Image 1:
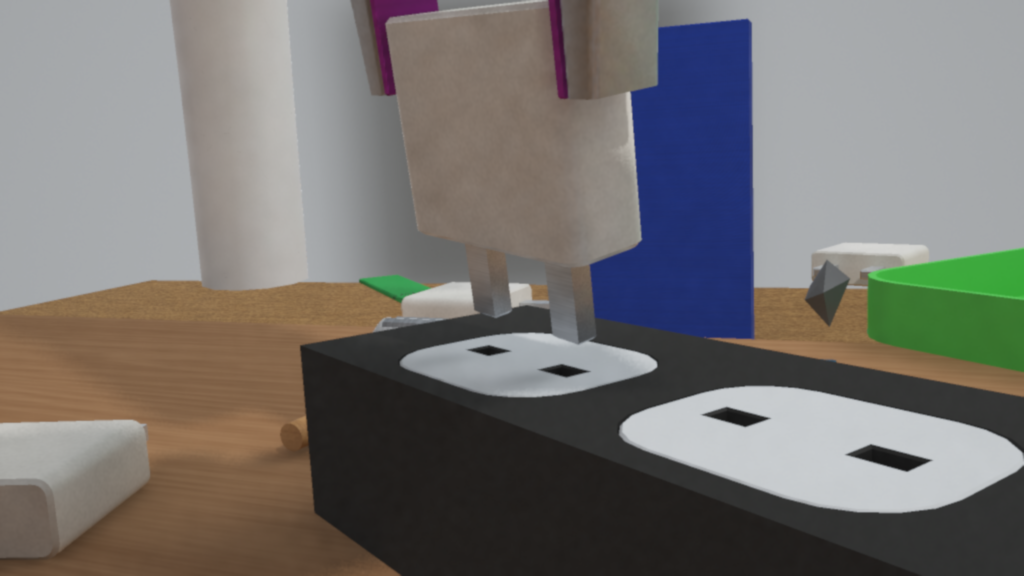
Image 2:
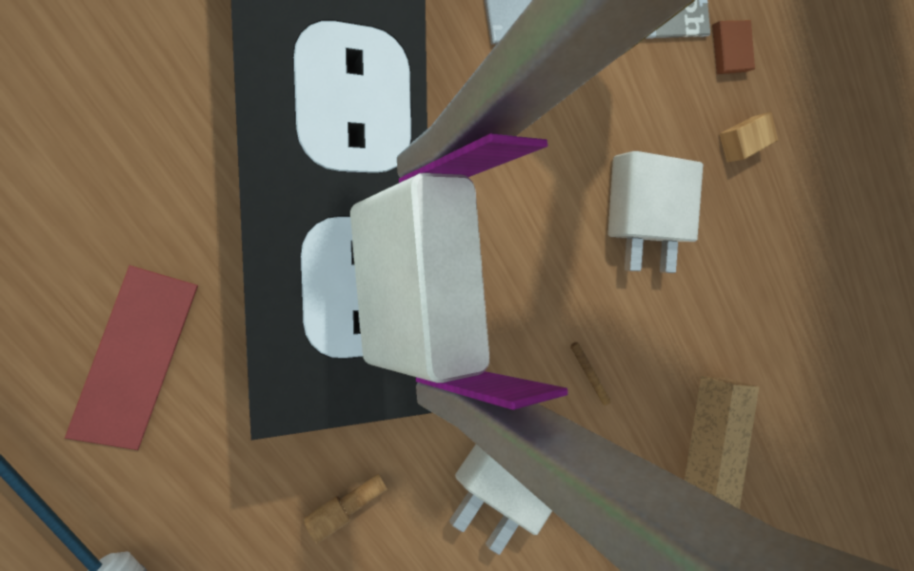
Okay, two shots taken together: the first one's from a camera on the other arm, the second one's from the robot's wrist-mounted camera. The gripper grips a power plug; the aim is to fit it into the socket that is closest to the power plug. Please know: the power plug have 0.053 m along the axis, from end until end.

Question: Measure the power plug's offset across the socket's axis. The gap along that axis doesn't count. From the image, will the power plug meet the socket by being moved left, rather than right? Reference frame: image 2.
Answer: No

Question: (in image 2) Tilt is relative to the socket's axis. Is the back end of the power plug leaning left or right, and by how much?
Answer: Right, 9°

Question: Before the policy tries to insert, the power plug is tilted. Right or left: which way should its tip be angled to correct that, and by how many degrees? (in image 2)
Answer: Right, 9 degrees

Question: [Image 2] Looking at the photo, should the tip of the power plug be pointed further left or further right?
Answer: It should be pointed further right.

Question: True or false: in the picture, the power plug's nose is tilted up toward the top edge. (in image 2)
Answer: False

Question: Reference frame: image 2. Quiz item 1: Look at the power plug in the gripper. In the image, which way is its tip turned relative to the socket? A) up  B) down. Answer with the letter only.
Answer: B

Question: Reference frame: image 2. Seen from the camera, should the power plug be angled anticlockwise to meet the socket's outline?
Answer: No

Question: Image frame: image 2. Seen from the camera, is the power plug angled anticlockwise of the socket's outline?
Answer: Yes

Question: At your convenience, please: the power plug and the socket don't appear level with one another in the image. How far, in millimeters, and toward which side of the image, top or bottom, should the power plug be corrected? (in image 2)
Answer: Toward the bottom, 1 mm

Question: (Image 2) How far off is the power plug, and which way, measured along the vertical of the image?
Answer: 1 mm toward the top

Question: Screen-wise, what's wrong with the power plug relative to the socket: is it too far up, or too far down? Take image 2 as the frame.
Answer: It's too far up on the screen.
